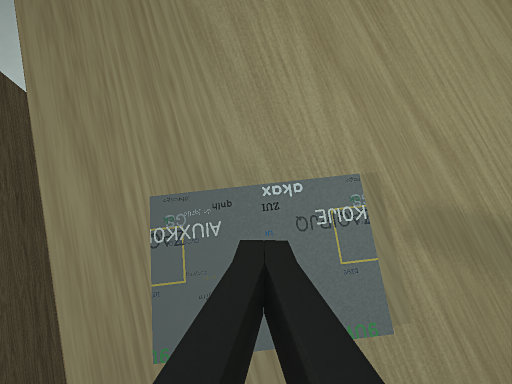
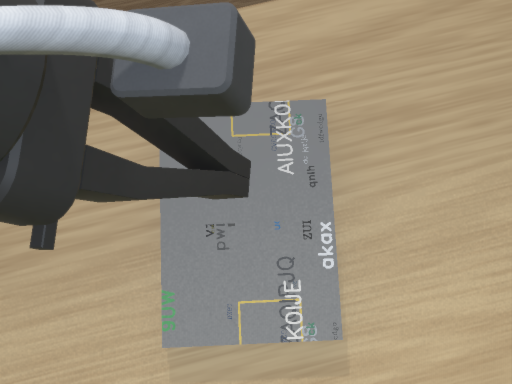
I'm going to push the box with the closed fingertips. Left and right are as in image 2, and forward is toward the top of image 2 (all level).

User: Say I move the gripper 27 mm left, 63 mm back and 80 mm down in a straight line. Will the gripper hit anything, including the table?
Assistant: No.
